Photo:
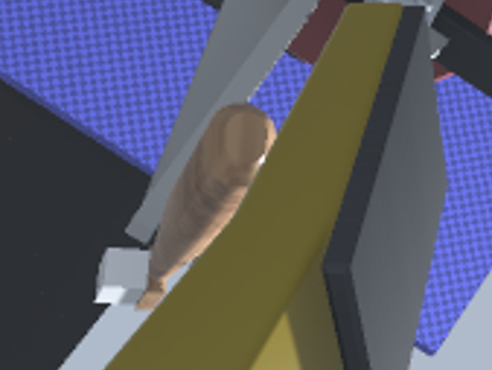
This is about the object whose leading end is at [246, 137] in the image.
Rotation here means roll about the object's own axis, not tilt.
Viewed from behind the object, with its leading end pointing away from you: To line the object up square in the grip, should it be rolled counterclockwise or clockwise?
Counterclockwise
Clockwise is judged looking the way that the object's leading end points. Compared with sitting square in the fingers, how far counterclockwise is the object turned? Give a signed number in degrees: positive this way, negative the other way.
-27
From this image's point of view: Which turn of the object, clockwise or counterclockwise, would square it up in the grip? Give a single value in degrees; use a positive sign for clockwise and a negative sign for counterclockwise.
+27
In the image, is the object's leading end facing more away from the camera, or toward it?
Toward
